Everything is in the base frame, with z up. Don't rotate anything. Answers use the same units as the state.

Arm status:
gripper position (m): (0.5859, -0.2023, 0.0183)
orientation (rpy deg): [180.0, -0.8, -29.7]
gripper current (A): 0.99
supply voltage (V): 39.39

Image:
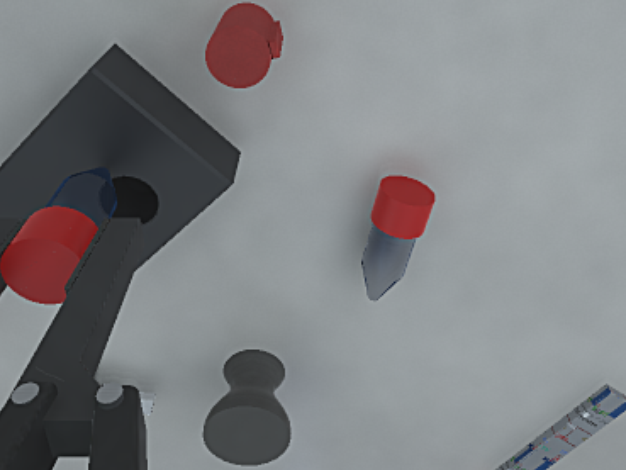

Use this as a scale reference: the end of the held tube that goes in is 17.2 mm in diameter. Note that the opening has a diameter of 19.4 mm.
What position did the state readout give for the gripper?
(0.5859, -0.2023, 0.0183)
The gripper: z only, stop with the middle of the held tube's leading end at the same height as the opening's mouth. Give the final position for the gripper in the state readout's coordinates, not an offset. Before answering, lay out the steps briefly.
Now at (0.5859, -0.2023, 0.0183)
Move by (0.0000, 0.0000, -0.0022)
x: 0.5859 + 0.0000 = 0.5859
y: -0.2023 + 0.0000 = -0.2023
z: 0.0183 - 0.0022 = 0.0161
So: (0.5859, -0.2023, 0.0161)
